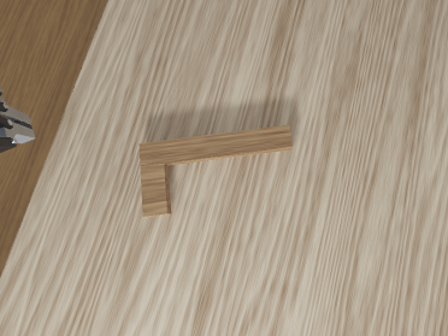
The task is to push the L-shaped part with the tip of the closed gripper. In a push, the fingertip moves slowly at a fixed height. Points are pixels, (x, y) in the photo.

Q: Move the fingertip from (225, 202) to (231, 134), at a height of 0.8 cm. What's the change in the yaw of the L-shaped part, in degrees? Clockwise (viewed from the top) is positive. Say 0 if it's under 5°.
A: -23
